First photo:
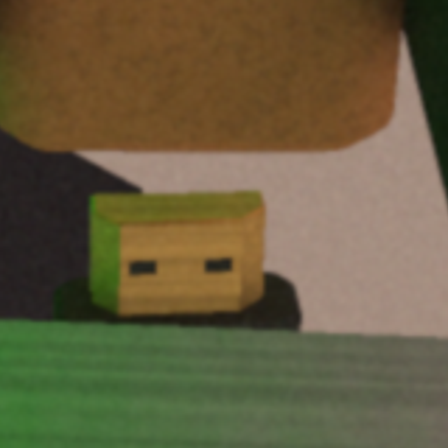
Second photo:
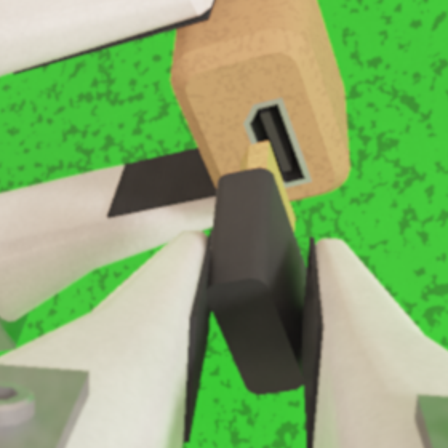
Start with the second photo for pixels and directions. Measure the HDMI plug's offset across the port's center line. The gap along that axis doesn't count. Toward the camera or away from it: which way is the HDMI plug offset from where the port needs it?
Toward
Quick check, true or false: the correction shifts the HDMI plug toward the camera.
False
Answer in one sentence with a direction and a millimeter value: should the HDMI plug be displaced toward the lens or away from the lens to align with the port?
It should be displaced 2.1 mm away from the lens.
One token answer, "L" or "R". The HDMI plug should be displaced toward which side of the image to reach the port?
R
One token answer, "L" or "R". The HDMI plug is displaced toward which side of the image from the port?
L
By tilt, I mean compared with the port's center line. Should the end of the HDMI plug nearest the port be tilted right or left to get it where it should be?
left
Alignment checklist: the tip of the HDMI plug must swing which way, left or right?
left
